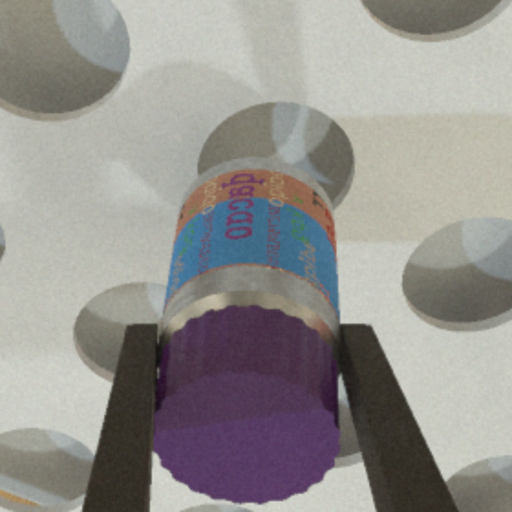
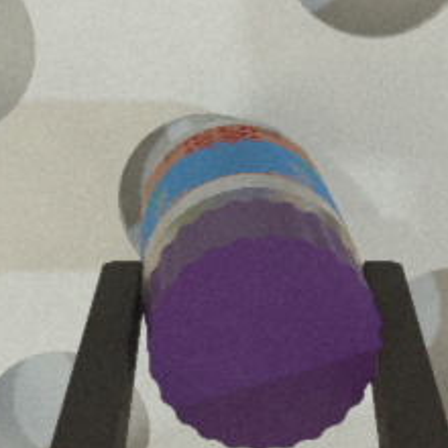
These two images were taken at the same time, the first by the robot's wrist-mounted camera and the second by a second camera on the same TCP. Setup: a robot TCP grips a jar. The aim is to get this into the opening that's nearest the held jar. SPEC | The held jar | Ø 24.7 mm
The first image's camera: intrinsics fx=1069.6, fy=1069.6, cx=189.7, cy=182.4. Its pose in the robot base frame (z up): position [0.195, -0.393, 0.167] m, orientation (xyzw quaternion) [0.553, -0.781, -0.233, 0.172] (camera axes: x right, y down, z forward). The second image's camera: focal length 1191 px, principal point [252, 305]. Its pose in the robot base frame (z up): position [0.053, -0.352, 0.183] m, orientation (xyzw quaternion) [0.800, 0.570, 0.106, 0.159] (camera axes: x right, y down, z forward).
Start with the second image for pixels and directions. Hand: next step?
Swing the jar's back end 5 degrees left, pivoting on its leading end. Move the jar 3 mm left and 3 mm to the far side. Then slide it straight in.
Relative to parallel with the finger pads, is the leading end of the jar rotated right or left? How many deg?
5 degrees left
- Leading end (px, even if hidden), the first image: [256, 215]
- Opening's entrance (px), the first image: [276, 170]
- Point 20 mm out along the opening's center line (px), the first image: [286, 243]
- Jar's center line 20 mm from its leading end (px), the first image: [252, 295]
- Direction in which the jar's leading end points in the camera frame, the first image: [0.08, -0.55, 0.83]
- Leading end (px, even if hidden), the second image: [233, 204]
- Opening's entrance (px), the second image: [208, 203]
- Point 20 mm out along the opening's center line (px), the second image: [201, 249]
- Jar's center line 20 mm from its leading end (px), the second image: [244, 253]
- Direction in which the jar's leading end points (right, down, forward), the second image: [-0.08, -0.37, 0.92]
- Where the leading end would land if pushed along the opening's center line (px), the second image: [234, 185]
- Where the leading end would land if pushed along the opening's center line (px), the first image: [253, 183]
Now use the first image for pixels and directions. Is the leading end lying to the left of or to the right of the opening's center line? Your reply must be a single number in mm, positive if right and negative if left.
-4
